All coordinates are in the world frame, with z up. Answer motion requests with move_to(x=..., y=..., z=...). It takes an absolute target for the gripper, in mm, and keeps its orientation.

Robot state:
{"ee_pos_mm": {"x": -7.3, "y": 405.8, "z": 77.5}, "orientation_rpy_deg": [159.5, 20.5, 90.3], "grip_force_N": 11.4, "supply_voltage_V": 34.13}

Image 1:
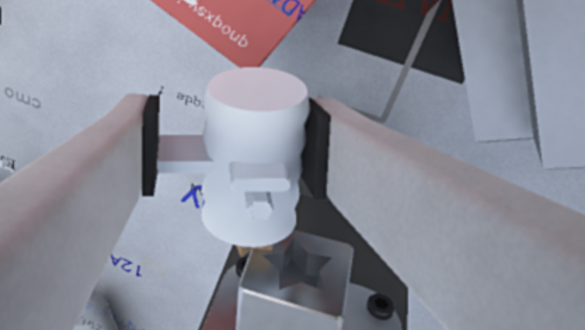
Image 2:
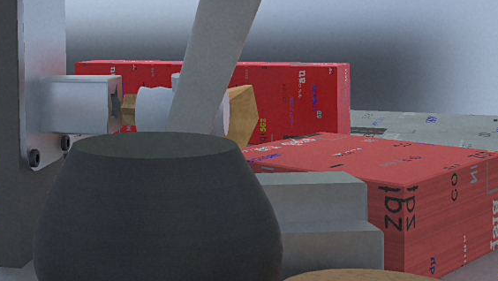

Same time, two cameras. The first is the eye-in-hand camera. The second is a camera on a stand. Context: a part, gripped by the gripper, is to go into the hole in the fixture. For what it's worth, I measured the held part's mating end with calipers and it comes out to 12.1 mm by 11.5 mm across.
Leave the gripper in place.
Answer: move_to(x=-7.3, y=405.8, z=77.5)
